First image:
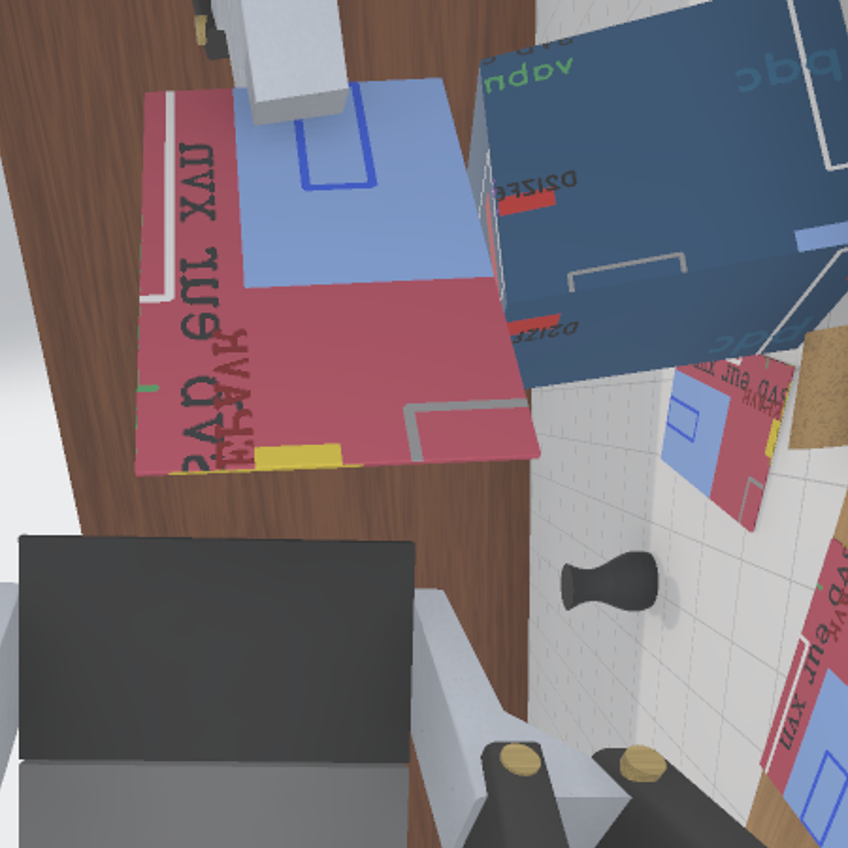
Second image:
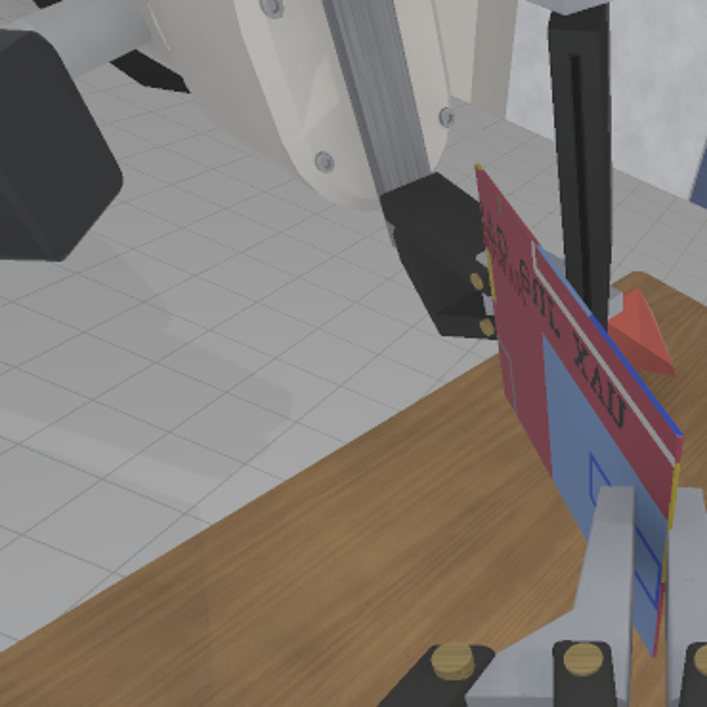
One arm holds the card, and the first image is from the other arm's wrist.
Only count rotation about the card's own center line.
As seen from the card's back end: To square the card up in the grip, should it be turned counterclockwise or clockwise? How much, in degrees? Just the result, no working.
Counterclockwise, 3°
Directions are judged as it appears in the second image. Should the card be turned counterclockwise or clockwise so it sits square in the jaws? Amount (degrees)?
Counterclockwise, 3°
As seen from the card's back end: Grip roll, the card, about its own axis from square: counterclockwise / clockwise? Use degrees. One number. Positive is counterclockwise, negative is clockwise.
-3
